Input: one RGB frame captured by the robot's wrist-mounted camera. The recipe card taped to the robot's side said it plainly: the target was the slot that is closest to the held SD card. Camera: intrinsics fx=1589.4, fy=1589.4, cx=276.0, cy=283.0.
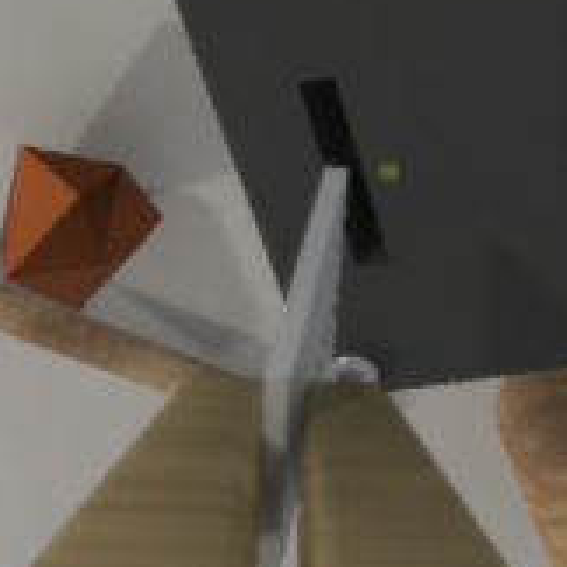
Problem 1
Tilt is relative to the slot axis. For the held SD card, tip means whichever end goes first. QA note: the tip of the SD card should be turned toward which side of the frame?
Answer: Left

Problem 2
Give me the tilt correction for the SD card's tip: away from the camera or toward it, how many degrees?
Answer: Toward the camera, 4°

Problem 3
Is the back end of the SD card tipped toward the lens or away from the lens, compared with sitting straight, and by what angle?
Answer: Toward the lens, 4°

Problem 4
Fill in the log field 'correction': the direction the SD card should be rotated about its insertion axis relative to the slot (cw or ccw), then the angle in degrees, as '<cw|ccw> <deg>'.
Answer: ccw 17

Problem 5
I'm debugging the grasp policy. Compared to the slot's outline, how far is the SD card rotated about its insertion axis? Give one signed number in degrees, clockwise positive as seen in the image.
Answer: 17°

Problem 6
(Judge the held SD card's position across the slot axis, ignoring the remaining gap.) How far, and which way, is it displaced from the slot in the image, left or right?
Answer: 0.9 mm left

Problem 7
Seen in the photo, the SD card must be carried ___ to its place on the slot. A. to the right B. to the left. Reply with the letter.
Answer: A

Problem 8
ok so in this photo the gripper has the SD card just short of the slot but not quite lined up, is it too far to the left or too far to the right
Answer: too far to the left
